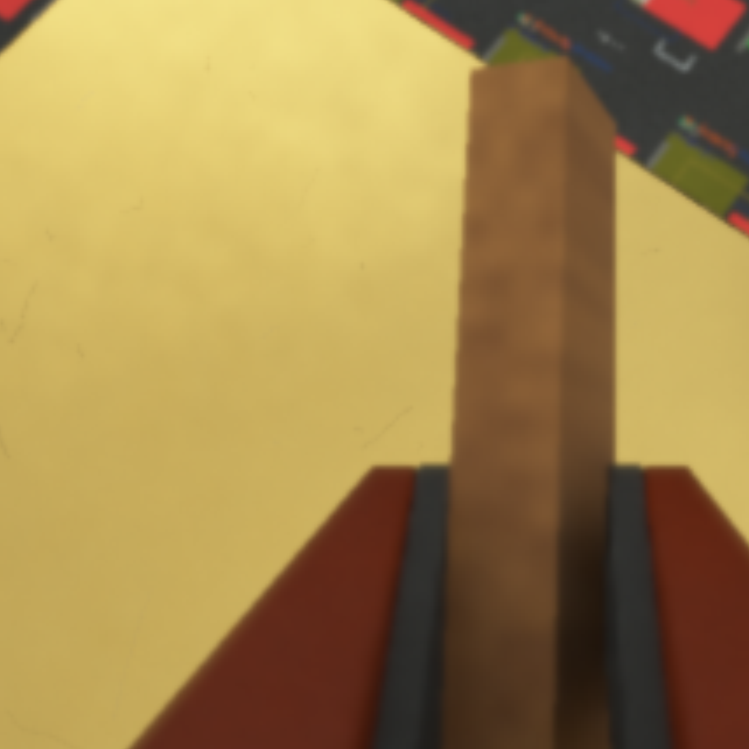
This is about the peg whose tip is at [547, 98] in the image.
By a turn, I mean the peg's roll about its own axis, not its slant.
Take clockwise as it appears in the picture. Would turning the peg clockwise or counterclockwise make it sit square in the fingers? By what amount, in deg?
19° clockwise

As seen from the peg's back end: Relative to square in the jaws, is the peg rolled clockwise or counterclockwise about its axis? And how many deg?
19° counterclockwise

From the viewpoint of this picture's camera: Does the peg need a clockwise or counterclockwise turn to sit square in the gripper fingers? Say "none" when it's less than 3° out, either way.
clockwise

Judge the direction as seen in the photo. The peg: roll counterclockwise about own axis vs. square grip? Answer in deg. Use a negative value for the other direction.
19
